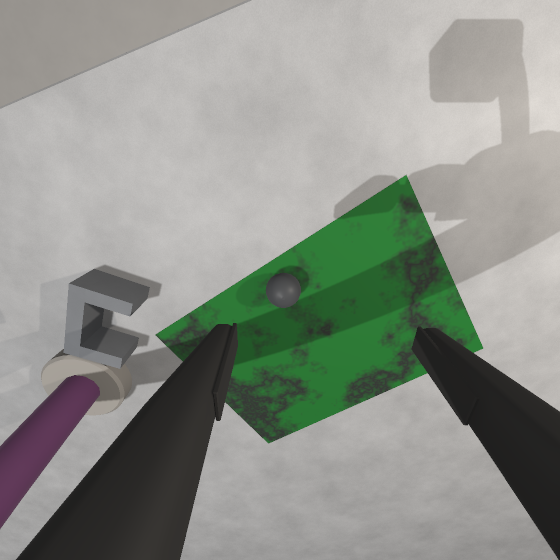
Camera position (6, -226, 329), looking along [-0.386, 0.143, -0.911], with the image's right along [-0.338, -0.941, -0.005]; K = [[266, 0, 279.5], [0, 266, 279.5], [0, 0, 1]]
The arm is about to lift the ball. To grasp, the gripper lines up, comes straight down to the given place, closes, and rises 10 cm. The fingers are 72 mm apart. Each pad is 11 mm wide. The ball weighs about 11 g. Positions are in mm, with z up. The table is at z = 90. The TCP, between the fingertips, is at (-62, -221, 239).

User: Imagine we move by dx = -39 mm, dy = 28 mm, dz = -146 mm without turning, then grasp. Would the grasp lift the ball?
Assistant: Yes

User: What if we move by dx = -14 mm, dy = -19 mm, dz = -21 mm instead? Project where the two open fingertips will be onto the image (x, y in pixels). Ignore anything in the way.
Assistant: (290, 320) and (437, 322)

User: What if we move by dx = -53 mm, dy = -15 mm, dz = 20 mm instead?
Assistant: (316, 455) and (492, 458)

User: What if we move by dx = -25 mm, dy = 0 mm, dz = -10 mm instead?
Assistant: (261, 363) and (412, 366)

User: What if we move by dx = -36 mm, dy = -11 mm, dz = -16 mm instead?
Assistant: (290, 364) and (431, 366)
